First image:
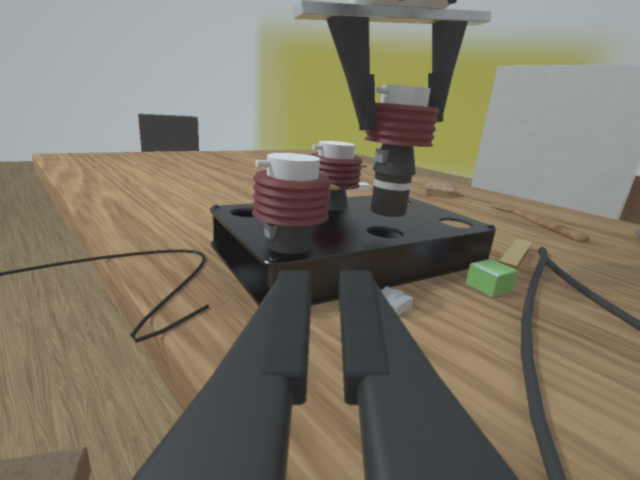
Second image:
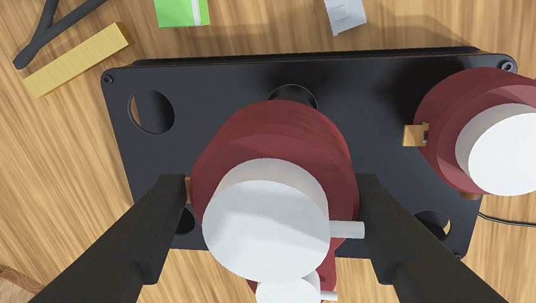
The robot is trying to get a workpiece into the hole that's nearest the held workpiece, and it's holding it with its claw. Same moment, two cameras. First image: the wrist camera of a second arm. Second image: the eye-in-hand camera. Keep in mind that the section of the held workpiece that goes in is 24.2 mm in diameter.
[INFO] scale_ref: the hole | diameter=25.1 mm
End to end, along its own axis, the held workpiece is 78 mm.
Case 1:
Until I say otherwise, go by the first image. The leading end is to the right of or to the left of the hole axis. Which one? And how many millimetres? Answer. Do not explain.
Right, 0.2 mm

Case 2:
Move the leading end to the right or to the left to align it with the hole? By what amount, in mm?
Left, 0.2 mm

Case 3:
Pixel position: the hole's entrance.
(384, 231)

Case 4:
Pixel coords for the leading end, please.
(388, 212)

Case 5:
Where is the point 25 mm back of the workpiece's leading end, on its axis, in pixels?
(393, 175)

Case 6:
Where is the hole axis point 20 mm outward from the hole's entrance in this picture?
(388, 203)

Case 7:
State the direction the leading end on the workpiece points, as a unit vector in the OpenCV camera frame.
[-0.08, 0.93, 0.35]

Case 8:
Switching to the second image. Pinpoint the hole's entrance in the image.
(291, 110)

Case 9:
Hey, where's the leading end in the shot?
(289, 119)

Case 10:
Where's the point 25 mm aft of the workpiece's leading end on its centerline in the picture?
(284, 141)

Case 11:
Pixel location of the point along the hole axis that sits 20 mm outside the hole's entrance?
(288, 124)

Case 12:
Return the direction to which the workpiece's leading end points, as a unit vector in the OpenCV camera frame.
[0.13, -0.42, 0.90]

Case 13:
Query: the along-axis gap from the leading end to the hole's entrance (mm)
14.3 mm

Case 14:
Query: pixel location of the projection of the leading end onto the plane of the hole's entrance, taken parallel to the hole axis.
(291, 110)

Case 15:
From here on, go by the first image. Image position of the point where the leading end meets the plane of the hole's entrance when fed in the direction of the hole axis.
(385, 232)
